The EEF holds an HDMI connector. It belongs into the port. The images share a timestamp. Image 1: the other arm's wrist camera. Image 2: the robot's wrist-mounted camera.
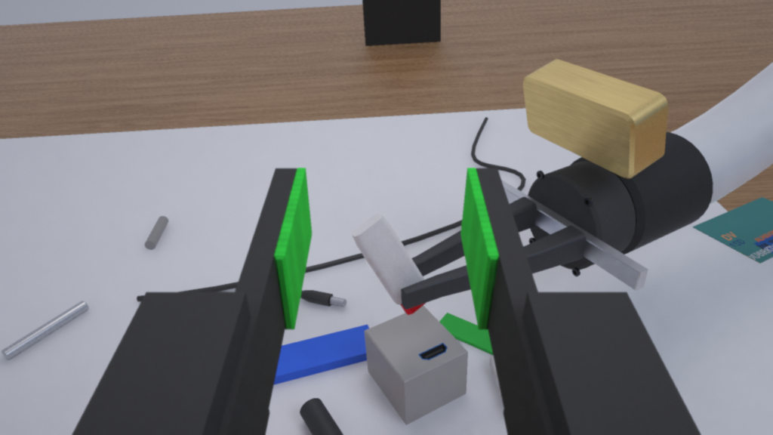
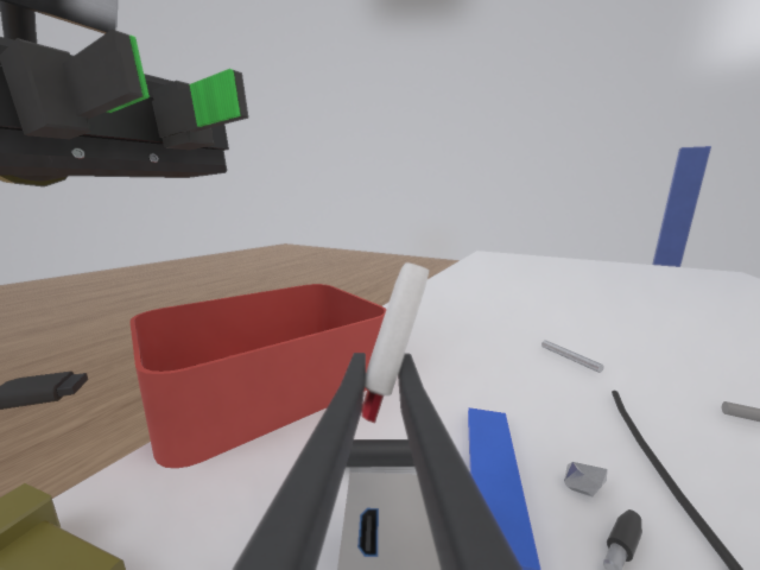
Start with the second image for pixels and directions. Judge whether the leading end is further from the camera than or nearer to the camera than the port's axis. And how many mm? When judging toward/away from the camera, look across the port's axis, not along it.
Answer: further, 9 mm

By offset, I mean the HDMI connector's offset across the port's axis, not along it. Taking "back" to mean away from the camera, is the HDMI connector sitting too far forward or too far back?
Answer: too far back

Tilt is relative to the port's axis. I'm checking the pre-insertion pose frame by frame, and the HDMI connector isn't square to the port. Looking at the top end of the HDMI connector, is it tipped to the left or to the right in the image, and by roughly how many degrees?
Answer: To the right, about 18.3°

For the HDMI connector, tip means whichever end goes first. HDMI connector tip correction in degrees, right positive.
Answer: 18.3

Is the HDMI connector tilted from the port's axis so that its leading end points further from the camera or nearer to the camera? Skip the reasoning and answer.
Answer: nearer

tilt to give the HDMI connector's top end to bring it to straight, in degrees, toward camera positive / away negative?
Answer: +20.0°

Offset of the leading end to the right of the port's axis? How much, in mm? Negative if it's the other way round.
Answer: 0

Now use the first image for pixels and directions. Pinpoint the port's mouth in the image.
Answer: [434, 352]

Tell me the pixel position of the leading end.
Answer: [419, 306]

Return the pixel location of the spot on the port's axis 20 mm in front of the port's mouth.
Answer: [434, 324]

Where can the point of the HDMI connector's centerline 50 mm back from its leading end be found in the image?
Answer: [367, 224]

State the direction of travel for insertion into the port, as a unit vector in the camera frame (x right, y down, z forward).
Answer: [0.05, 0.84, 0.54]

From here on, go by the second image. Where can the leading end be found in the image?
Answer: [367, 414]

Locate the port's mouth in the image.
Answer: [368, 530]

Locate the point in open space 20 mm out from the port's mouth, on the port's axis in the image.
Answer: [368, 480]

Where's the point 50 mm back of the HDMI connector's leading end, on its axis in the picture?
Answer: [414, 269]

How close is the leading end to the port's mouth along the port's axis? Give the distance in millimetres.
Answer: 37 mm

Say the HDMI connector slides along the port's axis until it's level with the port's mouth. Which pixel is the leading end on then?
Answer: [367, 504]

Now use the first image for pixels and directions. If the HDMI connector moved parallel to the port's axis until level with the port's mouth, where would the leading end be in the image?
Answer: [420, 360]

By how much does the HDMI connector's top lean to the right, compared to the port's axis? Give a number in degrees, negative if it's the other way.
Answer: -26.5

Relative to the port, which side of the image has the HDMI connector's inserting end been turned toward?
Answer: Right
